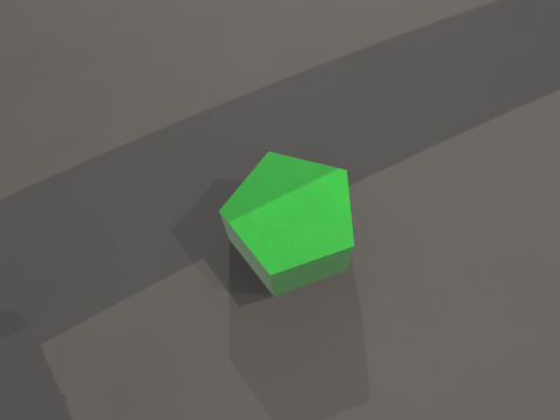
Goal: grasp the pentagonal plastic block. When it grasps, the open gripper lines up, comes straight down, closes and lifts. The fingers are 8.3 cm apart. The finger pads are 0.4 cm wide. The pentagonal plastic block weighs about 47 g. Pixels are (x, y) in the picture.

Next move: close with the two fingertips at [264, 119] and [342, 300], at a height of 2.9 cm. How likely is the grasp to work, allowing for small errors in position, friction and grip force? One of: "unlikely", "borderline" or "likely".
borderline
